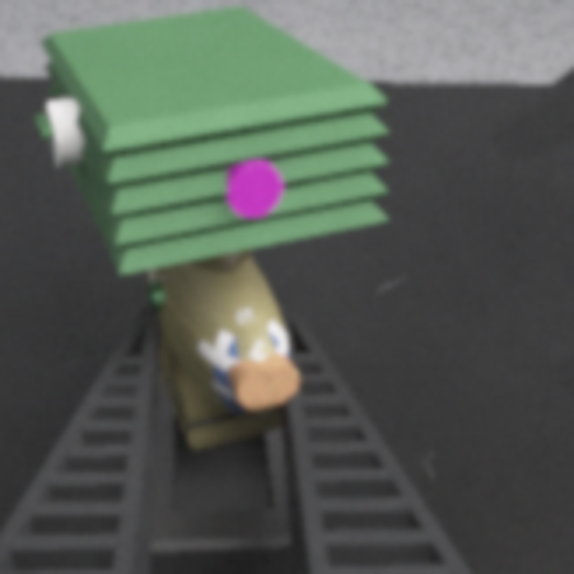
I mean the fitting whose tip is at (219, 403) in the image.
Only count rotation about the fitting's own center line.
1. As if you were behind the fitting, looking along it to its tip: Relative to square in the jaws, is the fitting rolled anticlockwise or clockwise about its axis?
Anticlockwise

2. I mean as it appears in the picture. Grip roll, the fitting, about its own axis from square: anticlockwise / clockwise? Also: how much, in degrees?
16° anticlockwise

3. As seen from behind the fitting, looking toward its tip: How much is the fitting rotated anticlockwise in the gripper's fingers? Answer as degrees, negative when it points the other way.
16
